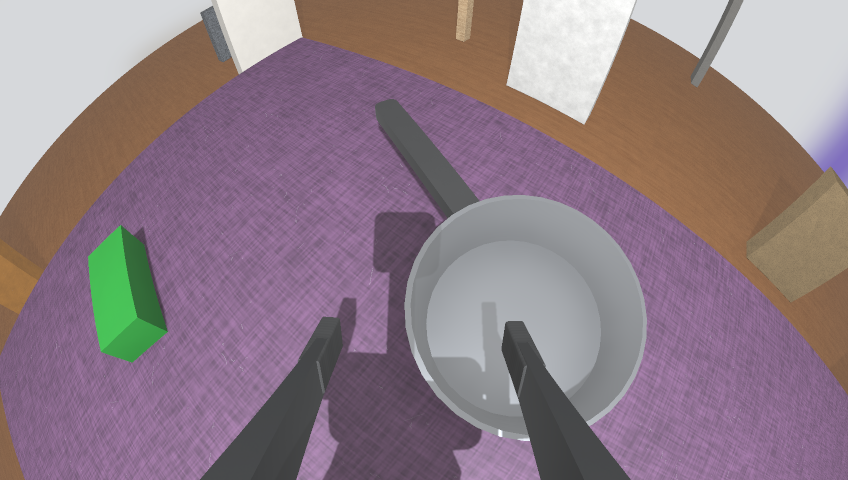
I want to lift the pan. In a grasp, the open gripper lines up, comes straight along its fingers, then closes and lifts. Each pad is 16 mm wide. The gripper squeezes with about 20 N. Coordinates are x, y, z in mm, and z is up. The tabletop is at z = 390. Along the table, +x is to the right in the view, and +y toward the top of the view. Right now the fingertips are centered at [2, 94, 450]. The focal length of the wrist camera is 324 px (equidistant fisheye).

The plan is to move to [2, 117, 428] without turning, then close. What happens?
It swings in the fingers, since they grip too far from its center of mass.

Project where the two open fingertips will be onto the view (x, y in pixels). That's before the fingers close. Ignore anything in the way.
[352, 305] and [491, 308]
